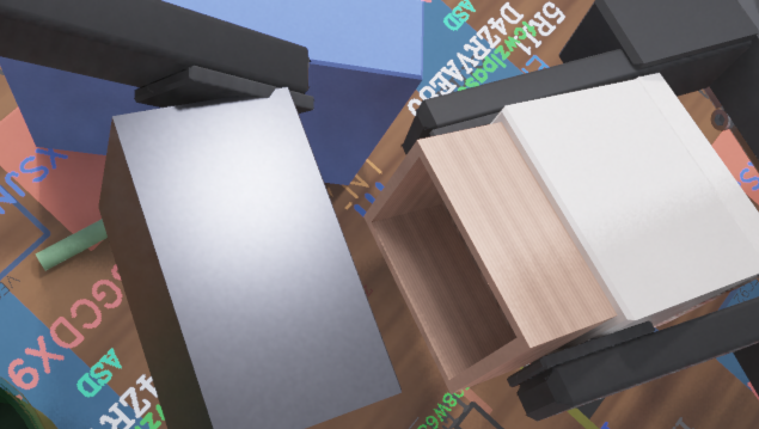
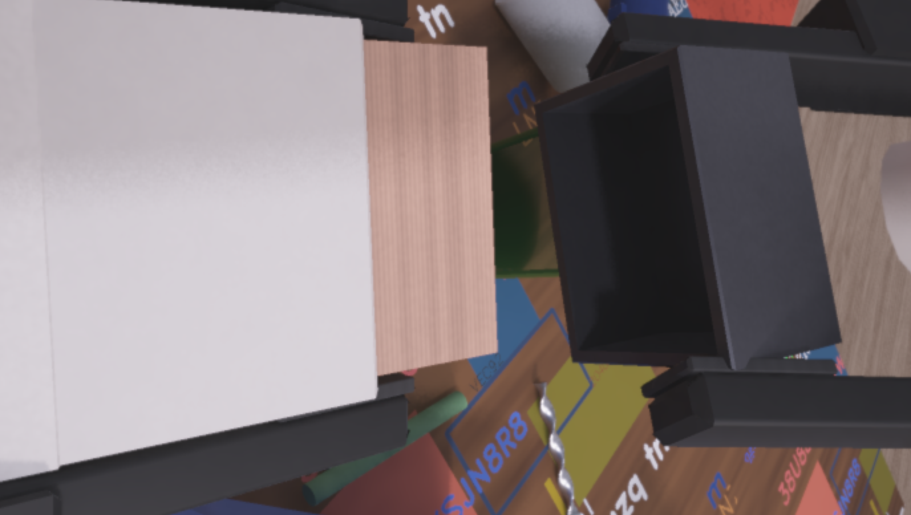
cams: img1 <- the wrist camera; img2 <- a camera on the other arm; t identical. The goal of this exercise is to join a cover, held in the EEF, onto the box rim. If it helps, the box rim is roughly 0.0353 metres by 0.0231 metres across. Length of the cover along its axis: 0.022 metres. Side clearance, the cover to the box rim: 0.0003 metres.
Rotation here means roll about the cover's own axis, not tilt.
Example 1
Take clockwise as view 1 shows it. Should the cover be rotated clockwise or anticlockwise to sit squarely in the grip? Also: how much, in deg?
17.1° clockwise
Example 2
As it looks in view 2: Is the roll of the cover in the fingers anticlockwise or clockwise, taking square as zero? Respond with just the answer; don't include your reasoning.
Clockwise
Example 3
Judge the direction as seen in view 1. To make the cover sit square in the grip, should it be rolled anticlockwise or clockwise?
Clockwise
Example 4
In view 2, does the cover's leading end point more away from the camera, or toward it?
Toward
